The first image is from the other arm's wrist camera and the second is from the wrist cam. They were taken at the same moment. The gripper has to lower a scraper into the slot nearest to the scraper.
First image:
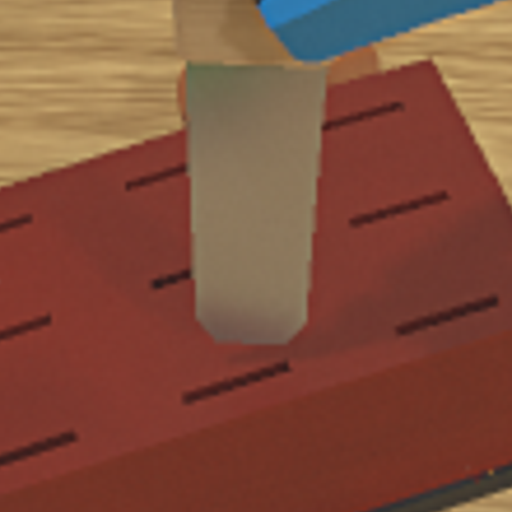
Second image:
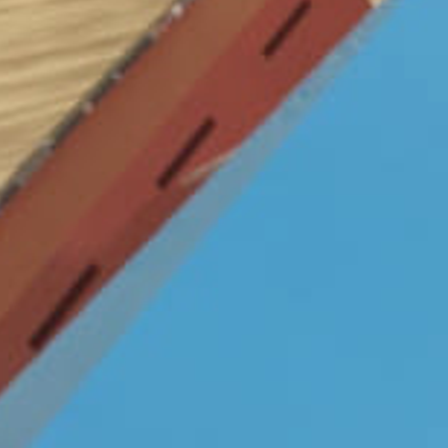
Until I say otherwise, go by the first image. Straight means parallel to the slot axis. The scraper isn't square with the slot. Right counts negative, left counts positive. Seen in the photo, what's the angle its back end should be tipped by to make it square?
8°
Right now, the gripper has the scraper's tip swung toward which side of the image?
Left
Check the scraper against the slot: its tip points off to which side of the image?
Left
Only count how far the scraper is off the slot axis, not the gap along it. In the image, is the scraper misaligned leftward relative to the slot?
No
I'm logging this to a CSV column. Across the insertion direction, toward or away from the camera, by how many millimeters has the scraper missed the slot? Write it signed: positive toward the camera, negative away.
-1.7
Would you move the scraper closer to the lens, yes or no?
Yes
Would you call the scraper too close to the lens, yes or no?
No
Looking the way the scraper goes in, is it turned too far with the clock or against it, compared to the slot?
With it
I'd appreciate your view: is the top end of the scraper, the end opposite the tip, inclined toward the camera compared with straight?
Yes
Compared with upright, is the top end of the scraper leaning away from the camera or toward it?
toward
